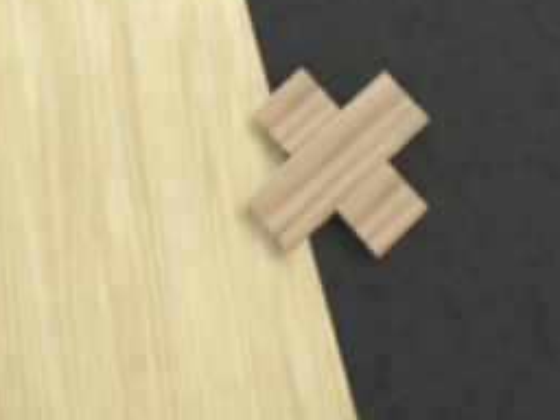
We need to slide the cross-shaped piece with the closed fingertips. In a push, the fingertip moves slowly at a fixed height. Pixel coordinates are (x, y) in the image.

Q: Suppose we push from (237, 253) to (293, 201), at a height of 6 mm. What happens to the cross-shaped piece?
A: It slides along with almost no turn.
